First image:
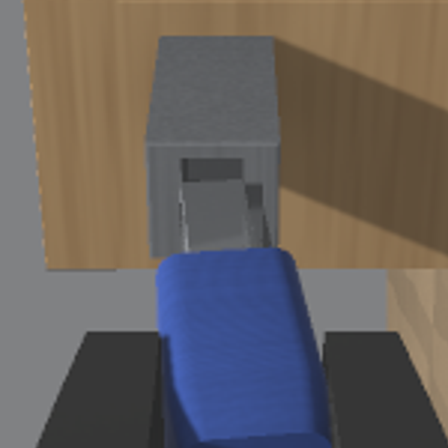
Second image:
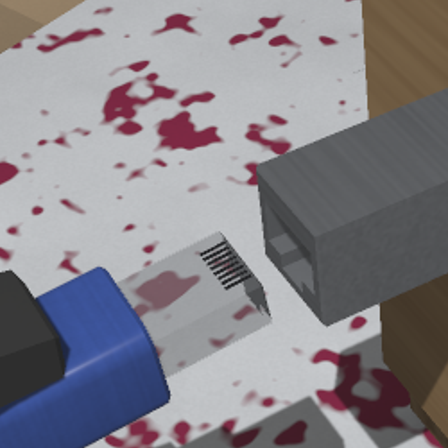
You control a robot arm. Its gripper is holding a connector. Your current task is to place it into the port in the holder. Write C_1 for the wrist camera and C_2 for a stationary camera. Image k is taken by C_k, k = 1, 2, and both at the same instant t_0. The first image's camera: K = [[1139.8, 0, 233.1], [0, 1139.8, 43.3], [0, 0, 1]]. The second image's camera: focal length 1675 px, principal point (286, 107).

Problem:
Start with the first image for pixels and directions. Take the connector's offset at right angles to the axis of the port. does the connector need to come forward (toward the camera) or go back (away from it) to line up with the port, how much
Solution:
back, 2 mm
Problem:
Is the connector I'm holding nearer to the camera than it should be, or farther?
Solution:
It's nearer than it should be.
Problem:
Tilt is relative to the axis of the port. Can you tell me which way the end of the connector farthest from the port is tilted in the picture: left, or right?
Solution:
Right
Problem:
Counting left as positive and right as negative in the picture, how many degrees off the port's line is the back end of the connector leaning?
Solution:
-6°
